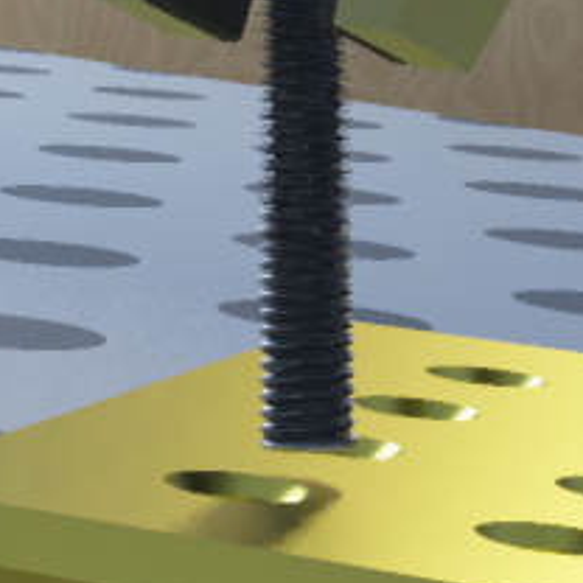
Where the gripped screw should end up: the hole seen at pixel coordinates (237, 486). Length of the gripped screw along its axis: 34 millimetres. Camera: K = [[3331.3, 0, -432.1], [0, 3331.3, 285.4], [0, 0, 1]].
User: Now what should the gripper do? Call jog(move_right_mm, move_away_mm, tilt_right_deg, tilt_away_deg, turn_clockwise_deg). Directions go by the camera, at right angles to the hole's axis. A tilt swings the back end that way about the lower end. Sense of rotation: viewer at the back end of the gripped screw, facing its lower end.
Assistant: jog(-3.9, -5.3, 6, -2, 0)

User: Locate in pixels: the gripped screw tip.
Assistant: [308, 447]

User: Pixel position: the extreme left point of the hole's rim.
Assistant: [183, 480]

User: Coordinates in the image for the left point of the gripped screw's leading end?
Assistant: [259, 447]

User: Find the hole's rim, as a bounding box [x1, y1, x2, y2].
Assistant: [183, 474, 292, 497]

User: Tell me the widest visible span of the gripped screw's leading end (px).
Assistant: 97 px

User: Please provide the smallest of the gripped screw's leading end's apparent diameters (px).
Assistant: 13 px

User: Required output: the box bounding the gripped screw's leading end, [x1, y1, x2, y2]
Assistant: [259, 440, 357, 453]

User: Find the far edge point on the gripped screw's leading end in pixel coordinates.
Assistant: [308, 440]

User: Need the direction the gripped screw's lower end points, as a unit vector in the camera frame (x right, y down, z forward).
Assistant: [0.03, 1.00, 0.08]

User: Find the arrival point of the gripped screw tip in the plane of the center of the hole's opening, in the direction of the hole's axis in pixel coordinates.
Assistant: [305, 476]

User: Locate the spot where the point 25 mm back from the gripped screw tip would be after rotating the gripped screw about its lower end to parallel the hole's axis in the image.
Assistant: [350, 33]

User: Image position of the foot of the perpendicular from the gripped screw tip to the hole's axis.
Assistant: [240, 455]
